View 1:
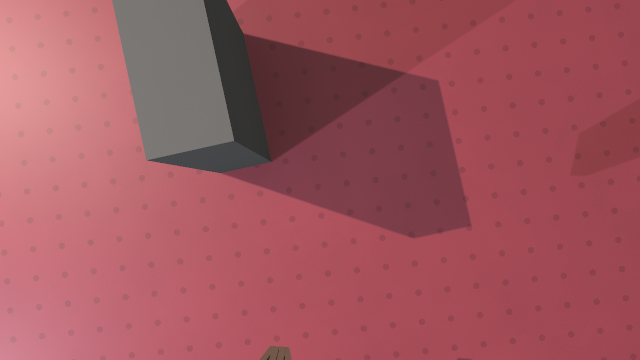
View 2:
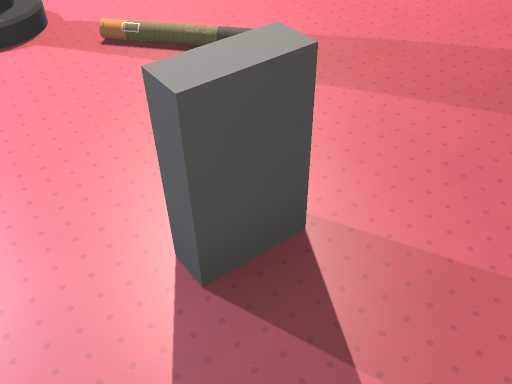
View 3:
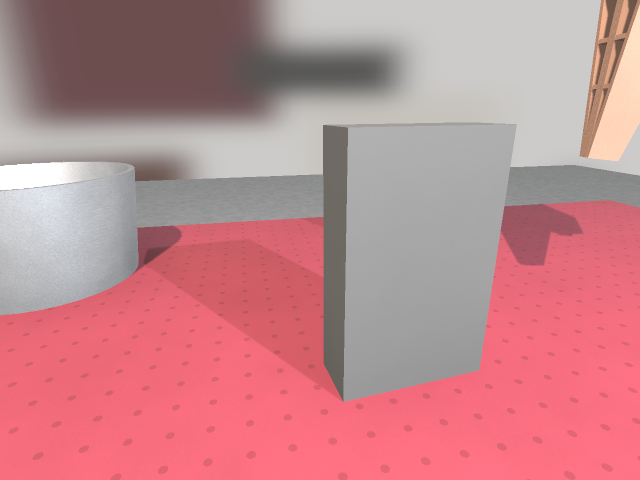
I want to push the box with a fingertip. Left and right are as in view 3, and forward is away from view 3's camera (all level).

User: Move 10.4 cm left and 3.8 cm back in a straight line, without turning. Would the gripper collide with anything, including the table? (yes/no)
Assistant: yes
